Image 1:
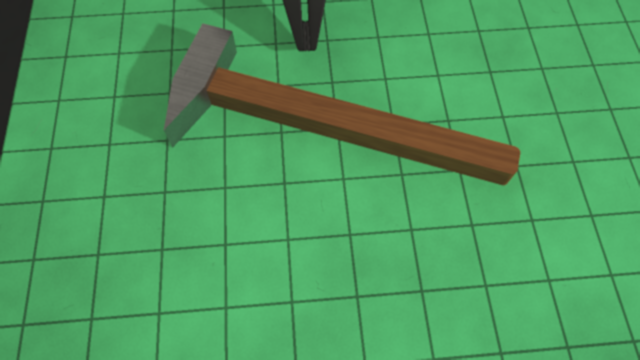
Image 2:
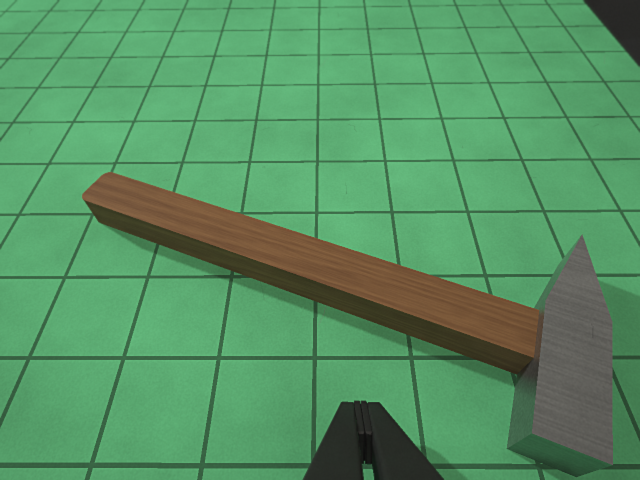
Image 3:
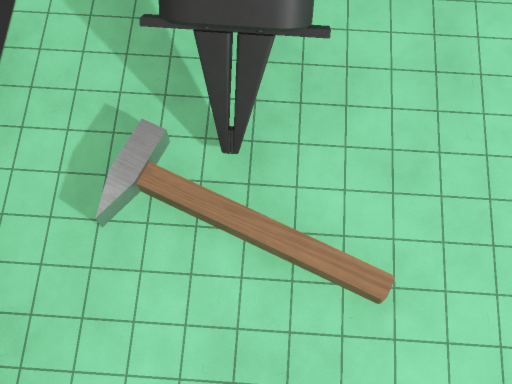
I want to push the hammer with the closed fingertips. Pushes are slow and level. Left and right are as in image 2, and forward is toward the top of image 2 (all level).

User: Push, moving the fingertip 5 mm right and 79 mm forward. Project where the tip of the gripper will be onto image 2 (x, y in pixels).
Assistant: [360, 222]

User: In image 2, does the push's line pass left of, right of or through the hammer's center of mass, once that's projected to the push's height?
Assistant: Left of it

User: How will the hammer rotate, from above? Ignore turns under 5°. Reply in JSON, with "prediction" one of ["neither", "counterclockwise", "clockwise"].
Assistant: {"prediction": "clockwise"}

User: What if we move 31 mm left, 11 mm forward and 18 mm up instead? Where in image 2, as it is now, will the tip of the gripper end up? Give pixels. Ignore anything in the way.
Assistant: [257, 357]

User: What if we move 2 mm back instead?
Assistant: [360, 421]

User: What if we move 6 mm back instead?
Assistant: [361, 435]

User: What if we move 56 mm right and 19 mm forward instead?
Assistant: [520, 356]
